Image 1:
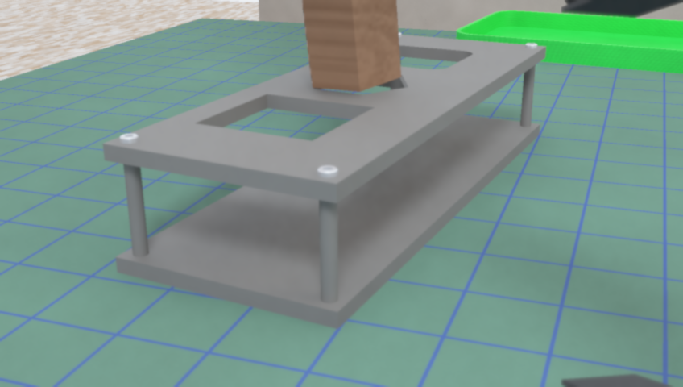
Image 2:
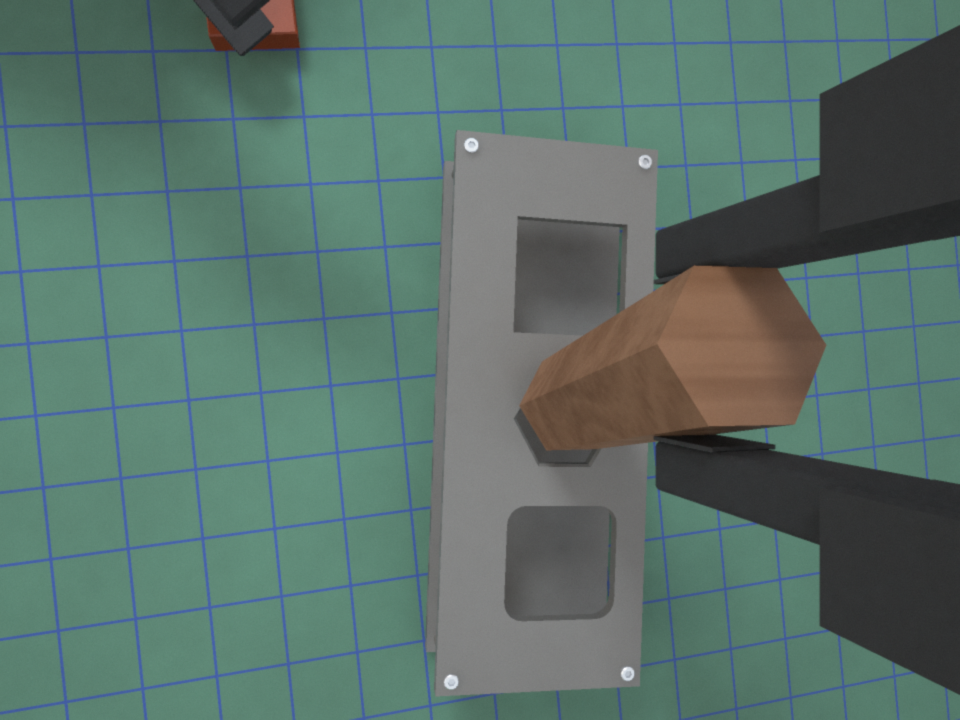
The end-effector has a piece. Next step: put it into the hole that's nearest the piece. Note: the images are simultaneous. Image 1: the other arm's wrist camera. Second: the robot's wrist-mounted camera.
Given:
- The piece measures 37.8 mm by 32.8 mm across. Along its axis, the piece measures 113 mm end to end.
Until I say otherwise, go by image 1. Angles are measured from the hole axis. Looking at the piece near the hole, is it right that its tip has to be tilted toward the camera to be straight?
Yes

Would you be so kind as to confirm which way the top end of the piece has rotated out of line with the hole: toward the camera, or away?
Toward

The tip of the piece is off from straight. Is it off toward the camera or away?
away

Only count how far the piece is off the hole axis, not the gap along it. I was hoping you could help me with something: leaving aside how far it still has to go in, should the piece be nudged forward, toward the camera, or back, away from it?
back

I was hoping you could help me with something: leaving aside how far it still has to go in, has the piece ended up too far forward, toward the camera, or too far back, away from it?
forward

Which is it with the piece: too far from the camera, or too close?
Too close to the camera, 5.6 mm.

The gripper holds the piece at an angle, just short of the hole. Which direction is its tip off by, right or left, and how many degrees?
Right, 5 degrees

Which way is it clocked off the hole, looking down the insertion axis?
Counterclockwise

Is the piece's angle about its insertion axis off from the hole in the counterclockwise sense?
Yes.

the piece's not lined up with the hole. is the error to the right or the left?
to the left

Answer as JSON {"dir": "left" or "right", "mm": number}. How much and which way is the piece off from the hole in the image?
{"dir": "left", "mm": 2.0}
